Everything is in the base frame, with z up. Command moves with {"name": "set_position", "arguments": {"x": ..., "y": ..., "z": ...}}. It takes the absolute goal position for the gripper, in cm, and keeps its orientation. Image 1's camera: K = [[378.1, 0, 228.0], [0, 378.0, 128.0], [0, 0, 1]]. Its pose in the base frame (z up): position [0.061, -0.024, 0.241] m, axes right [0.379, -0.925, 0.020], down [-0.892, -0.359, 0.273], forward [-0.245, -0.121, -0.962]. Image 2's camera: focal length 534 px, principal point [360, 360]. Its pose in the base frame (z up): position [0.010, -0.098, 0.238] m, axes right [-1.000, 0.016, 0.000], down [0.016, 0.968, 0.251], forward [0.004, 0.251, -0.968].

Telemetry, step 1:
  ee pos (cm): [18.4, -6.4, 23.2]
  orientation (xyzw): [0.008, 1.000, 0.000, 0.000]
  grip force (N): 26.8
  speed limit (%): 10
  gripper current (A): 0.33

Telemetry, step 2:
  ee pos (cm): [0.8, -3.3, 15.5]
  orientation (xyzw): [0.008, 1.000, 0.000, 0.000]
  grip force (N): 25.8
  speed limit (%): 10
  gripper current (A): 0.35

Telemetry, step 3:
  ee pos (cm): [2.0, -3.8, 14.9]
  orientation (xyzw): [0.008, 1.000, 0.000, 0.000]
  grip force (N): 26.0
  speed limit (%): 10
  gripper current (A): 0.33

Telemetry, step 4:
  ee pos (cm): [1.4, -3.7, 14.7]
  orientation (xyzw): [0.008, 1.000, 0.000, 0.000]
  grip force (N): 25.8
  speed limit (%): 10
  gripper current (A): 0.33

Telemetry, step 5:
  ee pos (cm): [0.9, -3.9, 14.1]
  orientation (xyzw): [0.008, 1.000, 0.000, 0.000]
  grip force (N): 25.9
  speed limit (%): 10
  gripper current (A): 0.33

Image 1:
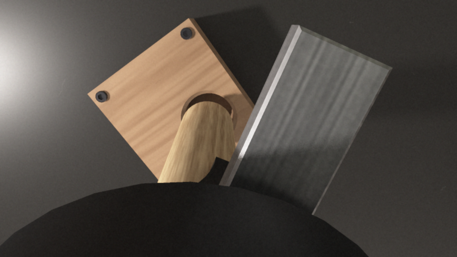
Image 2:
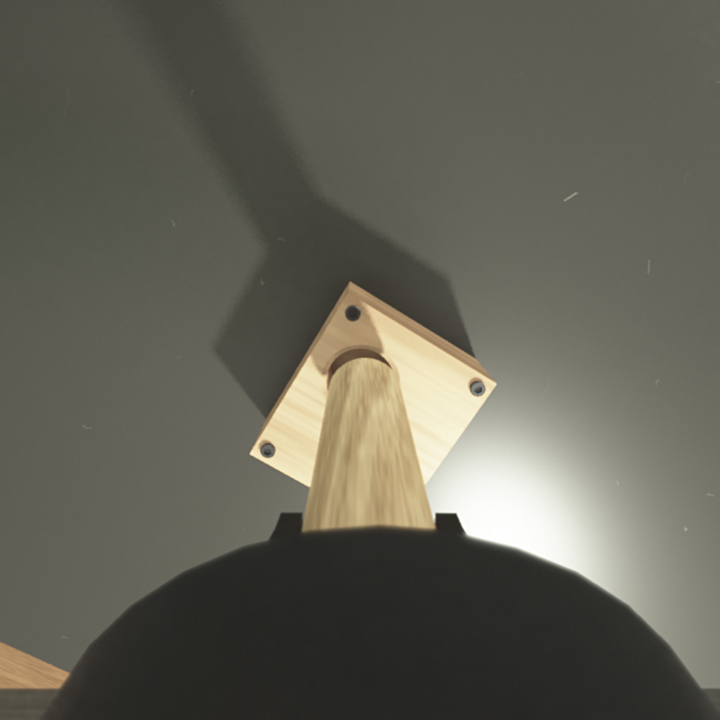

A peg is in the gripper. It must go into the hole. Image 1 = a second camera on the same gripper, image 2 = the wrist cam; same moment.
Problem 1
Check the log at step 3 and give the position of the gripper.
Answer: [2.0, -3.8, 14.9]
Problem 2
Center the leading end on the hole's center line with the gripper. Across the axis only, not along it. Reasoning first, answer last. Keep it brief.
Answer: Now at [0.9, -3.9, 14.1]
Move by [0.2, 0.0, 0.0]
x: 0.9 + 0.2 = 1.1
y: -3.9 + 0.0 = -3.9
z: 14.1 + 0.0 = 14.1
Answer: {"name": "set_position", "arguments": {"x": 1.1, "y": -3.9, "z": 14.1}}
